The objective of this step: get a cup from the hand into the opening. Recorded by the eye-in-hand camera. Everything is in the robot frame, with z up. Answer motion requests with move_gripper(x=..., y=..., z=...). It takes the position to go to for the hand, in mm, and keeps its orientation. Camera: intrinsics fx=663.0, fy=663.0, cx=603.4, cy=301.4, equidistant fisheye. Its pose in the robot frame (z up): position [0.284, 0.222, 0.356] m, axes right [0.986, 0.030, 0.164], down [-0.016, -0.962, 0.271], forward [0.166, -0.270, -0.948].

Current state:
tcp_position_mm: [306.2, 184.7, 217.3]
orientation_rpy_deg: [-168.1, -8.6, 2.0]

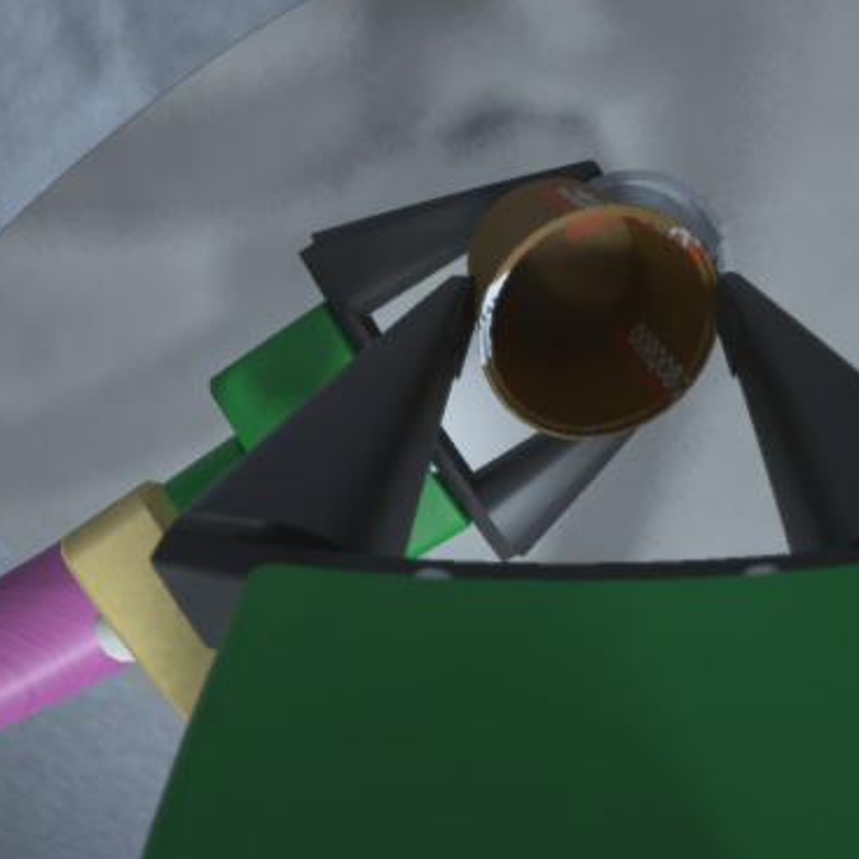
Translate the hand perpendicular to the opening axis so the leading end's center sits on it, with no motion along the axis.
move_gripper(x=329.4, y=182.9, z=219.4)
